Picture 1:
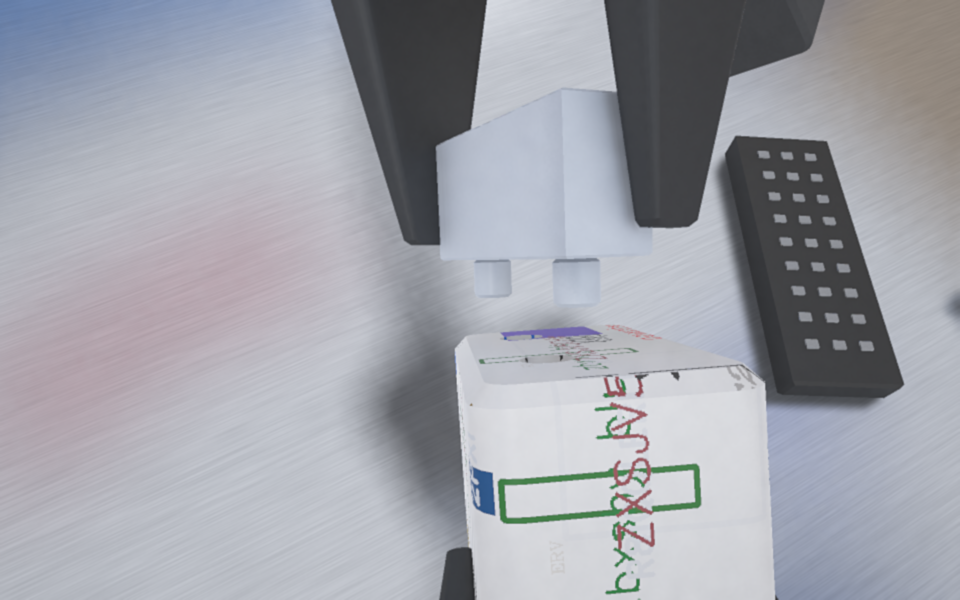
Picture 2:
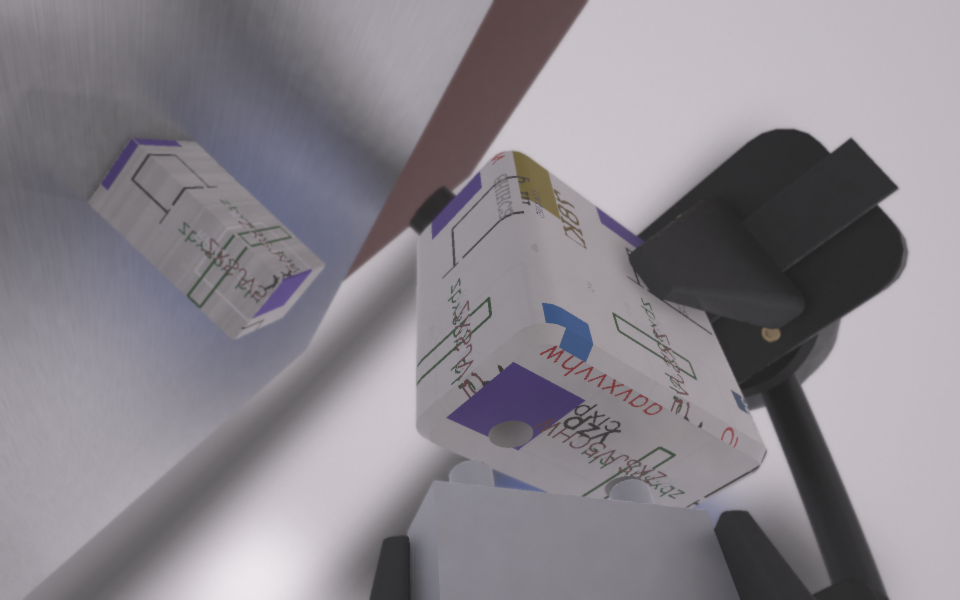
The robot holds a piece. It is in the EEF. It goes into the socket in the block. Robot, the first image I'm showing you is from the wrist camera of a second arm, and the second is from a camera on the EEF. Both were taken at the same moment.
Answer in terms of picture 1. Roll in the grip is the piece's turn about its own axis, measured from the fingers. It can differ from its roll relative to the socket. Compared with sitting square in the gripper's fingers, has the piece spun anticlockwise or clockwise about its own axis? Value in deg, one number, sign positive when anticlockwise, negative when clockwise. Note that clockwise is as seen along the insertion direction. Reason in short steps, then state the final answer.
Across its leading end, its midline runs from (512, 302) to (547, 299)
Square in the fingers, that would run from (516, 302) to (543, 299)
So it's rolled about 19° clockwise
Answer: -19
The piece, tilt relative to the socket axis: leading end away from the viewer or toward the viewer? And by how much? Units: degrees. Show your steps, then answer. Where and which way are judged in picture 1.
Leading end at (530, 300)
20 mm back along its center line: (526, 178)
If it were straight, that would be at (522, 179)
The difference has a component of 0.3 px toward the viewer
At about 0.78 px/mm, that's 0.3 / 0.78 = 0.4 mm
Its tail end leans asin(0.4 / 20) = 1° that way, so its leading end points away from the viewer
Answer: 1° away
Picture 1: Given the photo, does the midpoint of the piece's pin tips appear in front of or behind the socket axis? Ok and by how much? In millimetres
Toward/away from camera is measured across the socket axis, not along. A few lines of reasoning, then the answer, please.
Picture 1: leading end at (530, 300), socket at (532, 346)
Picture 2: leading end at (552, 479), socket at (570, 462)
Let g be the gap along the axis, d the offset away from picture 1's camera, and s the offset to the right in picture 1
s ≈ 0.2 mm
In picture 1 it looks 7.5 mm out along the axis: 0.99 g + 0.12 d = 7.5
In picture 2 it looks 2.3 mm out along the axis: 0.84 g - 0.47 d - 0.28 s = 2.3
Solving: g = 6.7 mm, d = 7.0 mm
Answer: 7.0 mm behind
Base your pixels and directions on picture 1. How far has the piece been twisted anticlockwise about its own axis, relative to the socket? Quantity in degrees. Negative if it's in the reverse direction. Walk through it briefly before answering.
Across its leading end, its midline runs from (512, 302) to (547, 299)
Matched to the socket, that would run from (510, 301) to (550, 300)
So it's rolled about 20° anticlockwise
Answer: 20
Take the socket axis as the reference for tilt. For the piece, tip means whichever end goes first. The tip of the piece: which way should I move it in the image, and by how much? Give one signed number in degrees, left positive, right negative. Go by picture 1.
-2°
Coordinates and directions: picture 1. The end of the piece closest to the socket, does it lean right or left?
It leans left.
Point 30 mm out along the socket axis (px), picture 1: (519, 151)
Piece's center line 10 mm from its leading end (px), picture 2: (564, 536)
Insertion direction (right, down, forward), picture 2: [-0.06, -0.67, 0.74]
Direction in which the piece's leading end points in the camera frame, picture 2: [-0.10, -0.66, 0.74]
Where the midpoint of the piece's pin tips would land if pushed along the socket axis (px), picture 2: (546, 446)
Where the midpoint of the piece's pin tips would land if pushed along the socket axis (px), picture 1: (533, 341)
